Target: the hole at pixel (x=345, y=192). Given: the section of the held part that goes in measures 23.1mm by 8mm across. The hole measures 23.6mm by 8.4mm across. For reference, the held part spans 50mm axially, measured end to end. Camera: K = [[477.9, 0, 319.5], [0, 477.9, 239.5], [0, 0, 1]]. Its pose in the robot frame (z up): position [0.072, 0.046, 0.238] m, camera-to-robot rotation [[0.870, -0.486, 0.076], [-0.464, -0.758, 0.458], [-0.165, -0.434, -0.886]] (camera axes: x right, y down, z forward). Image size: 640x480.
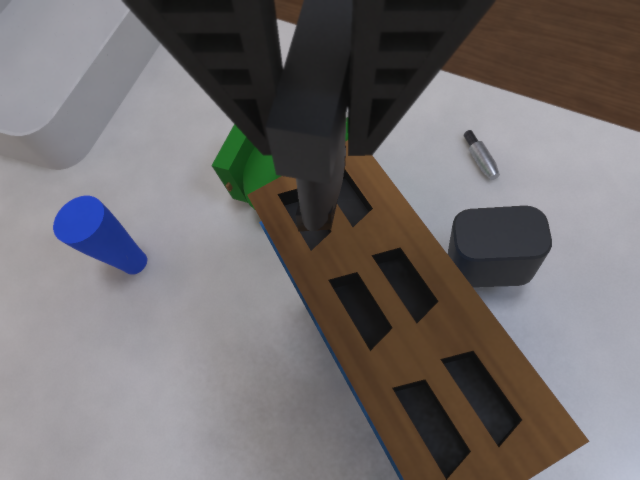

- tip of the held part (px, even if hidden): x=323, y=195
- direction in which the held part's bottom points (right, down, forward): [0.02, 0.37, 0.93]
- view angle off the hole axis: 32 degrees
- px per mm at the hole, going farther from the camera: 2.7
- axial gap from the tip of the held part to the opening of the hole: 20.5 mm
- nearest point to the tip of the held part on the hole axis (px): x=336, y=153
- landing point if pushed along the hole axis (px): x=334, y=231

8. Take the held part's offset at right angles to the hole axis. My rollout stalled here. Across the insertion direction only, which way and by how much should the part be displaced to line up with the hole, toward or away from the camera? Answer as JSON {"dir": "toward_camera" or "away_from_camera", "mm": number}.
{"dir": "away_from_camera", "mm": 12.0}

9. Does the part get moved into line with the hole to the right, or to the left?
right

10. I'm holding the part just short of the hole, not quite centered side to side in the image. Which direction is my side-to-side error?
Leftward.

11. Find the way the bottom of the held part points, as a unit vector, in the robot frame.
[-0.09, 0.13, -0.99]

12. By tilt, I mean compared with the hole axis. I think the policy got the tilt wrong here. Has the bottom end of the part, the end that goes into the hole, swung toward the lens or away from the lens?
away

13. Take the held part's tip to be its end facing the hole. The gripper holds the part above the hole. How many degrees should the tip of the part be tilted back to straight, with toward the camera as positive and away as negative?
+6°

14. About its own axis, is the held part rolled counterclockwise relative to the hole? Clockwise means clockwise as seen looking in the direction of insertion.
no

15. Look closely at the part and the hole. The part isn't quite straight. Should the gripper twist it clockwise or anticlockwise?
anticlockwise

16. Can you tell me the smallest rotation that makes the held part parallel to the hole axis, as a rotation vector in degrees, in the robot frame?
[-8, -5, 0]

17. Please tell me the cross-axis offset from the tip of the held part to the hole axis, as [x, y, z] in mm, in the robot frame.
[9.5, 9.8, 0.0]

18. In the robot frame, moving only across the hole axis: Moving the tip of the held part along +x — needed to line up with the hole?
yes

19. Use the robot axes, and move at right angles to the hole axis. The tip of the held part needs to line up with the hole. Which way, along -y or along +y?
+y
